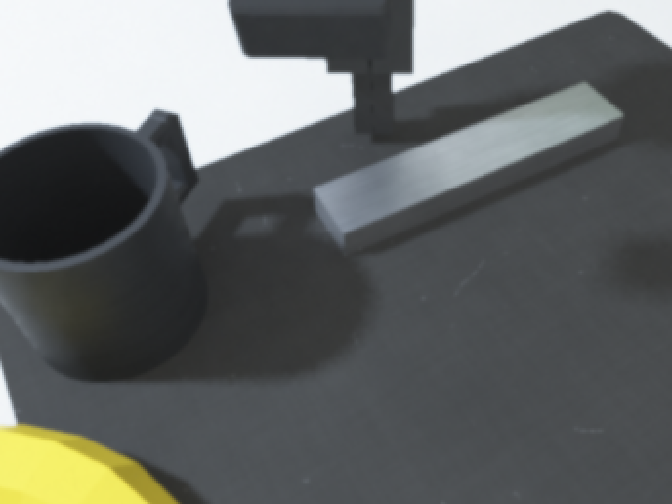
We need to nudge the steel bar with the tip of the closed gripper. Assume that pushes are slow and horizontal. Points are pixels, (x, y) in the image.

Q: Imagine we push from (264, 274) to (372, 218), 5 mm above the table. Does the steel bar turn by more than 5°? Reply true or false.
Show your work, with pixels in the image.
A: In the image, it goes mostly right.
The center of mass is at (475, 161). Projected to the push's height, it's at (474, 166).
The push's line passes through the center of mass.
Pushing right, through the center of mass, slides it with almost no turn.
Answer: false
